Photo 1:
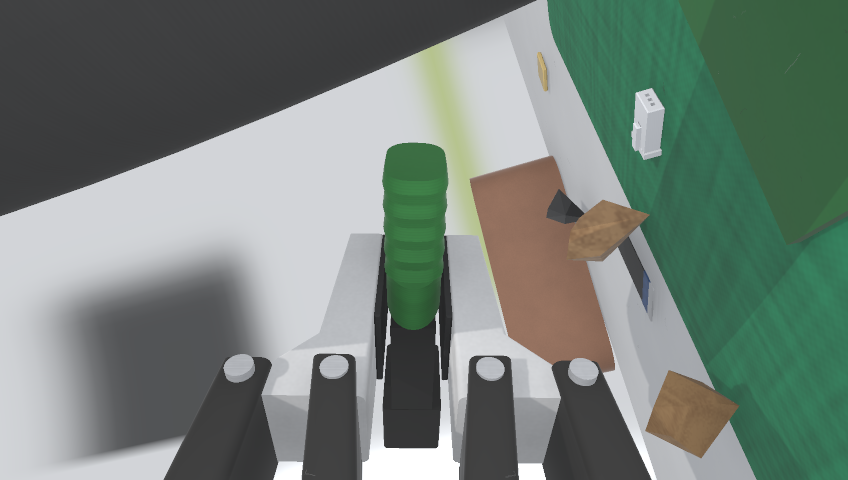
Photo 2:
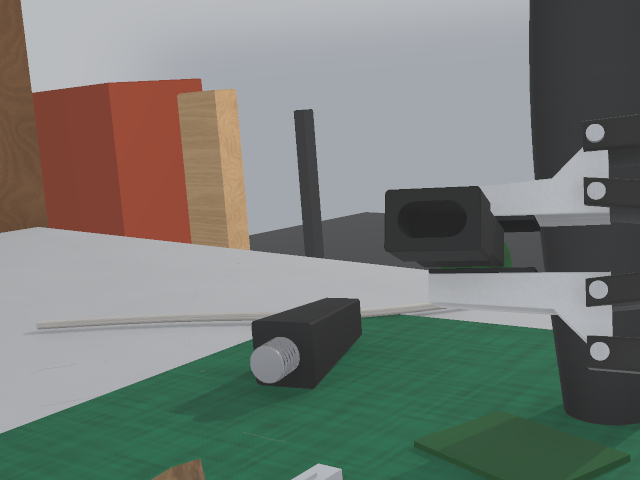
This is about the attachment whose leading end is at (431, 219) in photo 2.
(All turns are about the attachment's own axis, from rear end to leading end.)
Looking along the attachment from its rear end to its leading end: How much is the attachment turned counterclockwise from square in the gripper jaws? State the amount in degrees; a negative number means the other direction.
0

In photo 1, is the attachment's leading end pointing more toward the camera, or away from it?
Away
